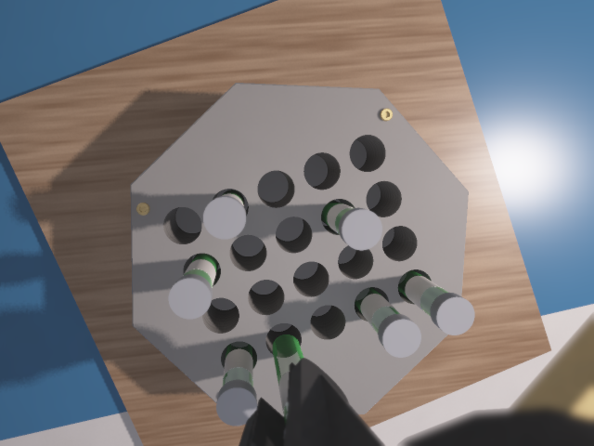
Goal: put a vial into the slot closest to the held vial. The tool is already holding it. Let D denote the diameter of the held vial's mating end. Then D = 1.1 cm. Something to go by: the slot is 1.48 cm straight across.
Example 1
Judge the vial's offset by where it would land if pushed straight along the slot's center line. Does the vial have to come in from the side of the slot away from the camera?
Yes
